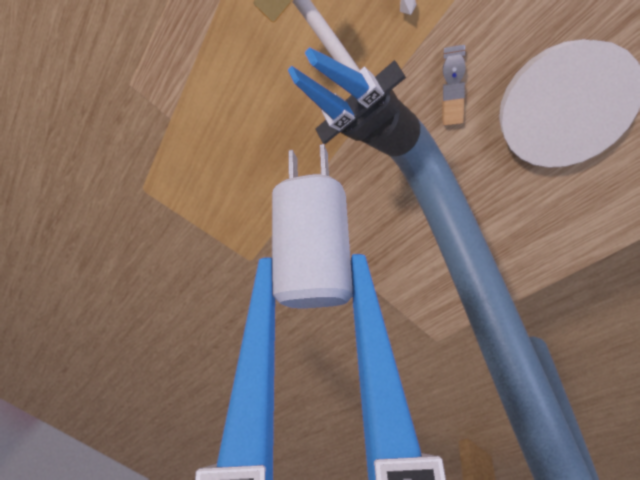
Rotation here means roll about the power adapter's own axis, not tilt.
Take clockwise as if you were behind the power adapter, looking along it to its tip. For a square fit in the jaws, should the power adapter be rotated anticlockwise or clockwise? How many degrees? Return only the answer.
15 degrees clockwise
